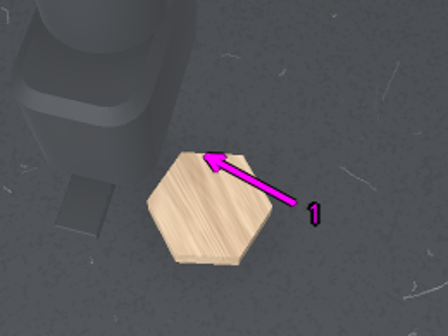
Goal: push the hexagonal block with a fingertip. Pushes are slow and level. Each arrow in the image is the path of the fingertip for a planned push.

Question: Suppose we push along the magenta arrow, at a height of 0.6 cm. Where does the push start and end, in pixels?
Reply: From (293, 202) to (207, 156)

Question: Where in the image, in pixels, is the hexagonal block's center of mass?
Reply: (209, 208)

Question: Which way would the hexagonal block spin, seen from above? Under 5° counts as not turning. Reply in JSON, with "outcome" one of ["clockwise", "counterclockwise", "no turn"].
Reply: {"outcome": "counterclockwise"}
